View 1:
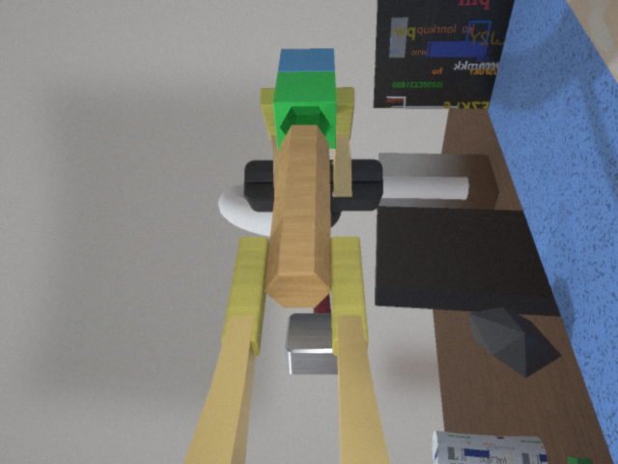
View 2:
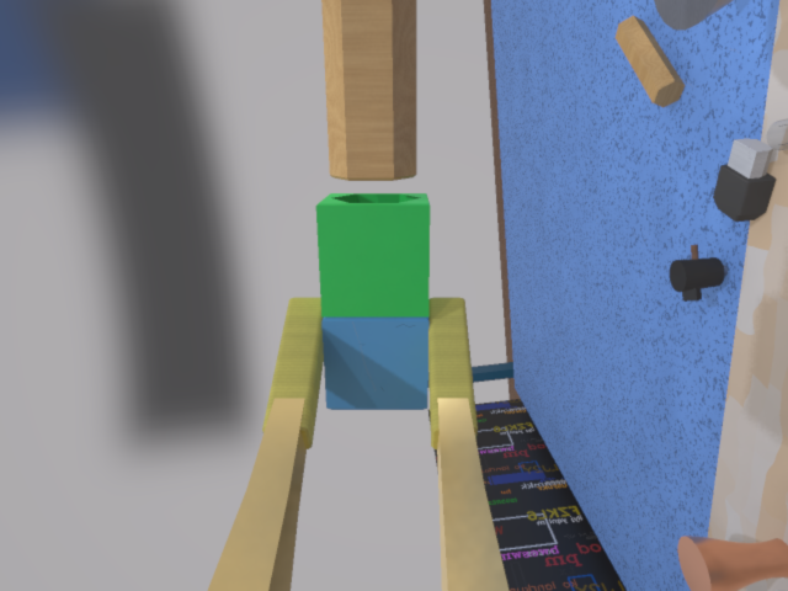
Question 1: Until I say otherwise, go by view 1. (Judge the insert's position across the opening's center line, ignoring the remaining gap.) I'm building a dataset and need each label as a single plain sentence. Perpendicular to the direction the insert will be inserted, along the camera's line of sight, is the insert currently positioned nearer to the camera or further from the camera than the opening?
It is positioned further from the camera.
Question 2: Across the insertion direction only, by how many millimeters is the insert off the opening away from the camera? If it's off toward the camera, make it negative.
+4.7 mm
